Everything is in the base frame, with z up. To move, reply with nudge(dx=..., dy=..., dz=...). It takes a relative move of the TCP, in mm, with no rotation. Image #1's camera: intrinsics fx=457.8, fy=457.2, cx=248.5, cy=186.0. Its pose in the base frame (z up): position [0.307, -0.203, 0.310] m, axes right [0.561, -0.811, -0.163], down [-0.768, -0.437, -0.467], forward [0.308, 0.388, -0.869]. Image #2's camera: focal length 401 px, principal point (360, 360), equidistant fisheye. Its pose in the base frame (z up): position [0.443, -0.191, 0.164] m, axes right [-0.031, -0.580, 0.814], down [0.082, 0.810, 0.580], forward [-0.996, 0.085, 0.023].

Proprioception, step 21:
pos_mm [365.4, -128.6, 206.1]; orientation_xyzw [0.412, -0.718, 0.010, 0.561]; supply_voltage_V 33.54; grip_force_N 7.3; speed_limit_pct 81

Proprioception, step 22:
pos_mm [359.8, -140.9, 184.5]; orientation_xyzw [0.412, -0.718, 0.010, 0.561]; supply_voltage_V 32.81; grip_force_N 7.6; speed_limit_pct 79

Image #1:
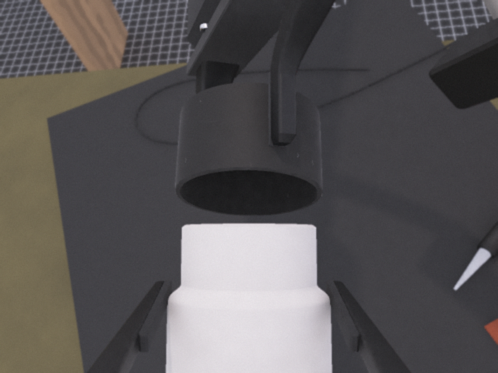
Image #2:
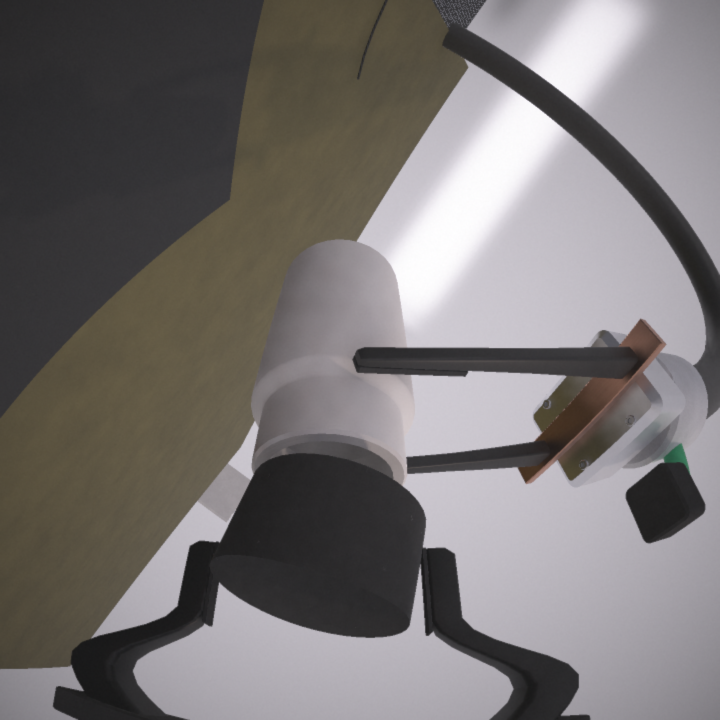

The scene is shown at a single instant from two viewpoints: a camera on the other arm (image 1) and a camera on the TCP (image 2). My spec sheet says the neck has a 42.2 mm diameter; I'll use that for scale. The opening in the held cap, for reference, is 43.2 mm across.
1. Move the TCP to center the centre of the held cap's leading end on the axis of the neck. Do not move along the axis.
nudge(dx=0.6, dy=0.8, dz=-2.2)

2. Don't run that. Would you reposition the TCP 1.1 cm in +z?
nudge(dx=0.0, dy=0.0, dz=11.0)
